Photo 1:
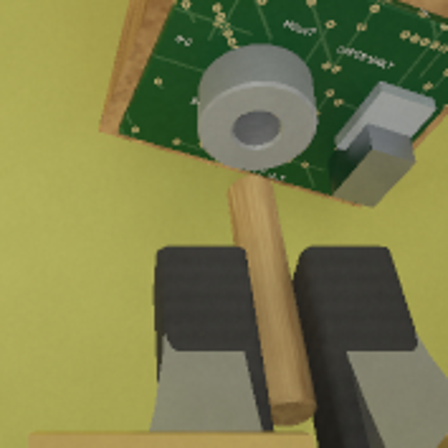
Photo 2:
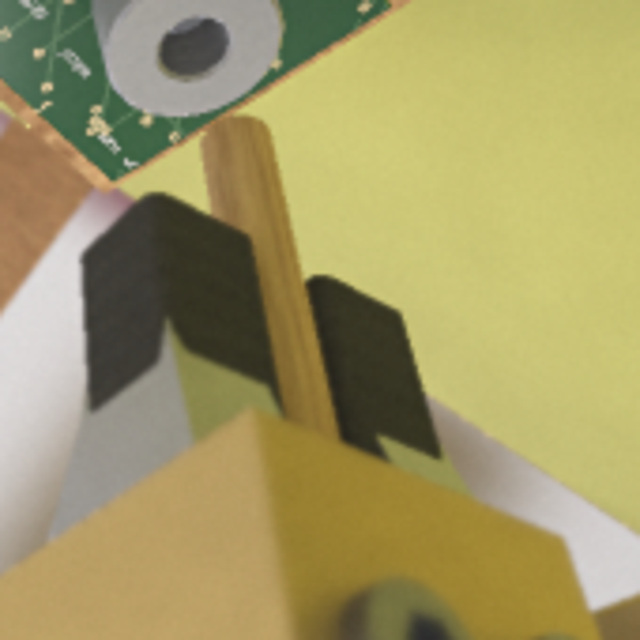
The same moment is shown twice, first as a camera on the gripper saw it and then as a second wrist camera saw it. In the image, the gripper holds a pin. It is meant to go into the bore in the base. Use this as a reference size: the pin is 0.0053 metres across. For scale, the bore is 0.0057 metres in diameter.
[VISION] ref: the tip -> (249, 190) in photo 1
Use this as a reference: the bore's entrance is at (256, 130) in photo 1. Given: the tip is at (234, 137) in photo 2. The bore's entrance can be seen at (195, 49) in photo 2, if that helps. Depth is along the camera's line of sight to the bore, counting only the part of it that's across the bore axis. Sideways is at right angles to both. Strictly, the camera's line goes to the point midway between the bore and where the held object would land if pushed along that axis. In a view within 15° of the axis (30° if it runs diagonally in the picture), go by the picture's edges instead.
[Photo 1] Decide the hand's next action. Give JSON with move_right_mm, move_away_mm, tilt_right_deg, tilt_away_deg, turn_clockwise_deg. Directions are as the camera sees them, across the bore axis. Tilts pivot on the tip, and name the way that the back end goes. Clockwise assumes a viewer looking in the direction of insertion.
{"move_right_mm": 1.2, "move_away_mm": 0.2, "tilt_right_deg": -5, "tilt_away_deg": 3, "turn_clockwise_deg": 0}
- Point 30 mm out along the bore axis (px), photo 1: (268, 341)
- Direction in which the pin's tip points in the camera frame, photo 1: [0.00, -0.78, 0.63]
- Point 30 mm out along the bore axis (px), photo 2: (295, 344)
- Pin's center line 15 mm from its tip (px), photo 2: (264, 292)
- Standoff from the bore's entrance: 9.9 mm
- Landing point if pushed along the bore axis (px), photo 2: (206, 56)
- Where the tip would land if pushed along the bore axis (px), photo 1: (246, 130)
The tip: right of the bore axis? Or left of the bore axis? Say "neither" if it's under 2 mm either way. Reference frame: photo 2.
neither
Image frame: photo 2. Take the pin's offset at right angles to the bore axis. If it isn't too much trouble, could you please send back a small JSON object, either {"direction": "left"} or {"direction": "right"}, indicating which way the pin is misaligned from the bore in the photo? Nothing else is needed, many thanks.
{"direction": "right"}
